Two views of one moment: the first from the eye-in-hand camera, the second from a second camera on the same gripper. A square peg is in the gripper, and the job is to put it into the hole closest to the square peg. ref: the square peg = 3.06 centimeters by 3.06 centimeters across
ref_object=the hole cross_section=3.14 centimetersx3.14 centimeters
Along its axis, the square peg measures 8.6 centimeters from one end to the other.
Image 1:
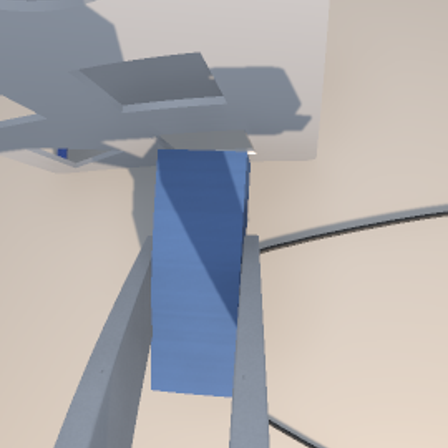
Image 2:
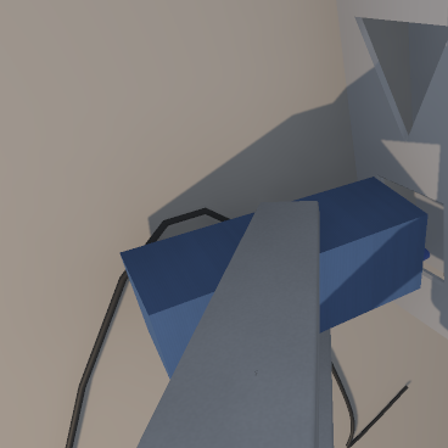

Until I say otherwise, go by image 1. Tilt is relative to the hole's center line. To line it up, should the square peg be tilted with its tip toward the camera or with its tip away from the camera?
Tilt it 5° with its tip away from the camera.
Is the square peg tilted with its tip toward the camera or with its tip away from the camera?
It's tilted 5° with its tip toward the camera.
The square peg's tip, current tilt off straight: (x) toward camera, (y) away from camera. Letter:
x
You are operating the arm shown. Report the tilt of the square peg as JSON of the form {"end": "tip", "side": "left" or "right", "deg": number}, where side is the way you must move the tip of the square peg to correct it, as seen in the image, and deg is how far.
{"end": "tip", "side": "left", "deg": 3}
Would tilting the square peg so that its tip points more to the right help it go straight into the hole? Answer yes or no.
no
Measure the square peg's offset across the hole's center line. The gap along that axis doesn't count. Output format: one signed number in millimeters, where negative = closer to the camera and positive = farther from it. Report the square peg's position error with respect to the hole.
2.6
